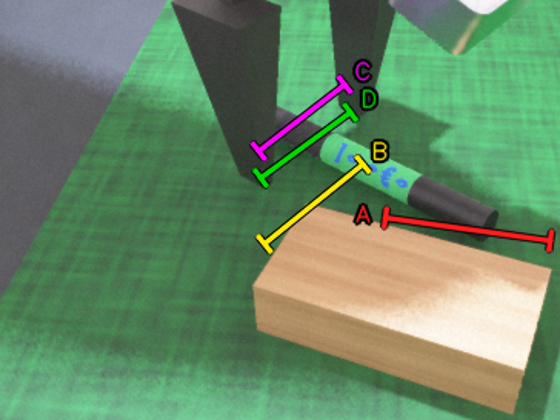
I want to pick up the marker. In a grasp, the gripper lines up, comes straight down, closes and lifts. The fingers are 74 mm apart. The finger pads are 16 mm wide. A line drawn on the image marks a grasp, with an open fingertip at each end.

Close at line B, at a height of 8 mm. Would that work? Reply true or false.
false
